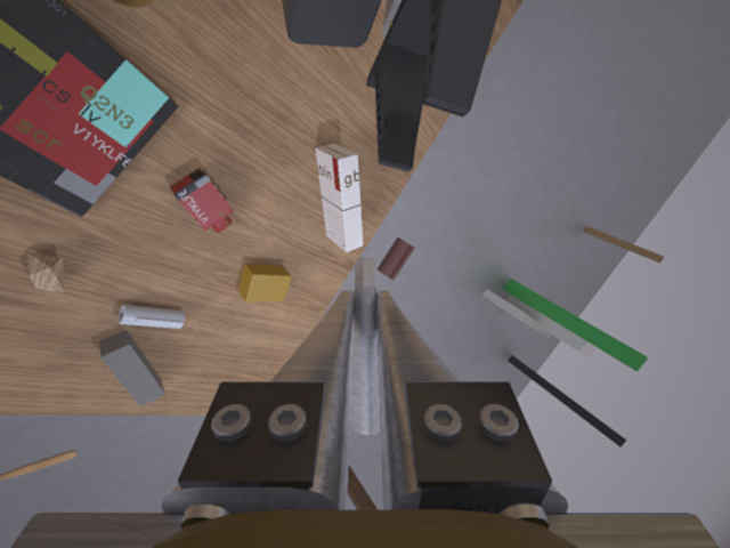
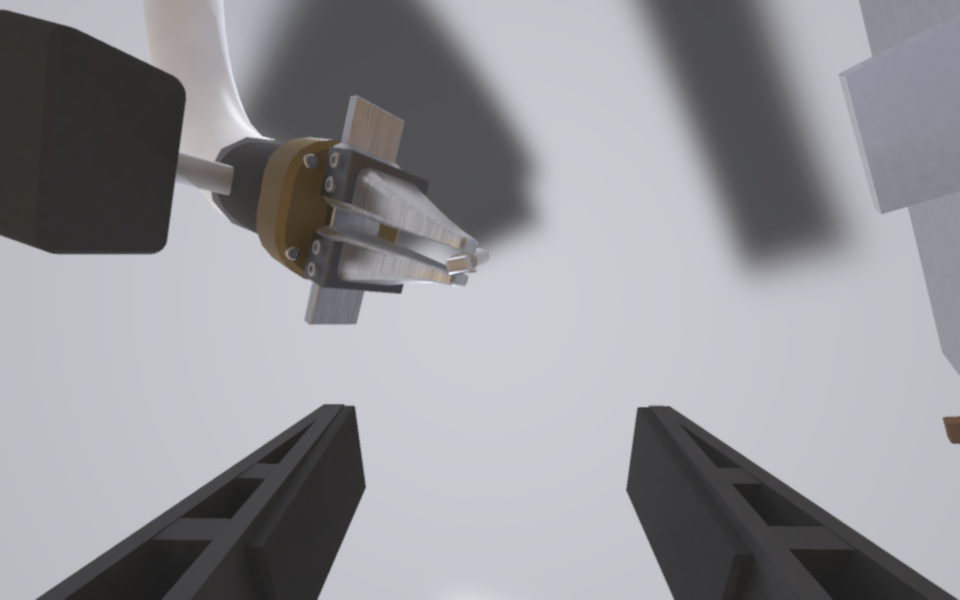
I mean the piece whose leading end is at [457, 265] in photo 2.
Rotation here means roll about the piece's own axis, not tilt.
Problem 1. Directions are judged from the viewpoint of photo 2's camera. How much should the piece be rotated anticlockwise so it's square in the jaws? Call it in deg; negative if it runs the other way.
-27
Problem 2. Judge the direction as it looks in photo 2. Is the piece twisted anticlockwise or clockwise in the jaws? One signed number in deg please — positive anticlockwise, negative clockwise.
27
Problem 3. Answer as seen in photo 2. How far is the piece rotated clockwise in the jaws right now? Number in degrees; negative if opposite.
-27
